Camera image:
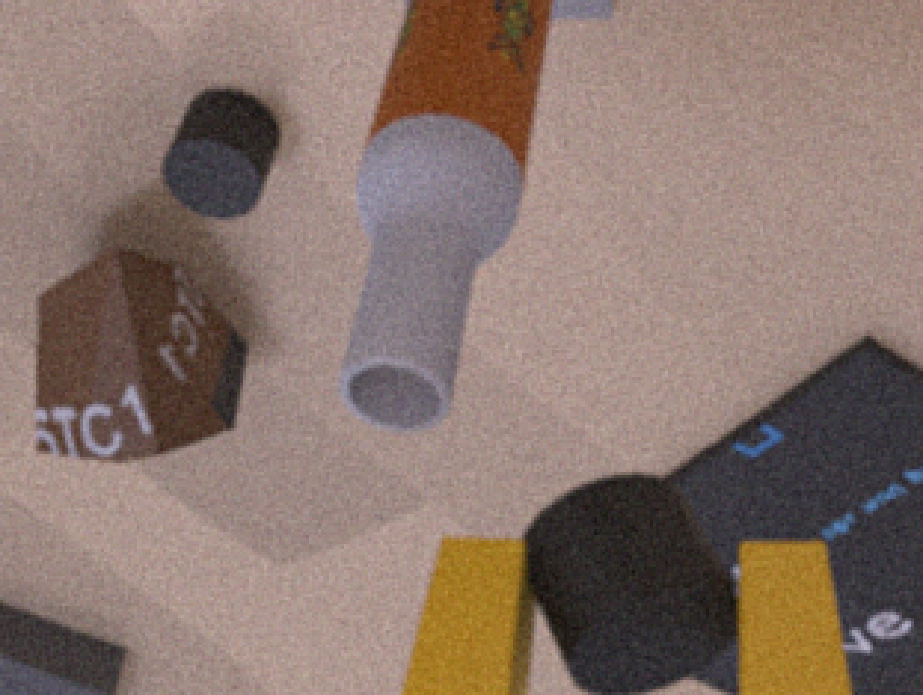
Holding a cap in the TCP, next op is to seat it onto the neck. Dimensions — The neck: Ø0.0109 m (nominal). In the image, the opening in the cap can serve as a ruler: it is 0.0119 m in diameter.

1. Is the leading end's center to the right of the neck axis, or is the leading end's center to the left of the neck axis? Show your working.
Leading end at [602, 530], neck at [394, 397]
Gap along the axis ≈ 11.9 mm
Pushed straight on, it lands at [609, 432]
Its miss has a component of 217.9 px to the right
Scale that way ≈ 10.54 px/mm
Offset = 217.9 / 10.54 = 20.7 mm
Answer: right

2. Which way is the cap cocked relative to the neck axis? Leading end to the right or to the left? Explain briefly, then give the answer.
Leading end at [602, 530]
10 mm back along its center line: [643, 613]
If it were straight, that would be at [596, 620]
The difference has a component of 45.6 px to the right
At about 11.66 px/mm, that's 45.6 / 11.66 = 3.9 mm
Its tail end leans asin(3.9 / 10) = 23° that way, so its leading end points to the left
Answer: left

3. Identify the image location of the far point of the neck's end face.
[392, 432]

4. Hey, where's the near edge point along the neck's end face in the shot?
[396, 359]

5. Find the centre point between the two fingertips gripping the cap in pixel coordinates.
[634, 580]

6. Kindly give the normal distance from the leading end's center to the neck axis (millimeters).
20.7
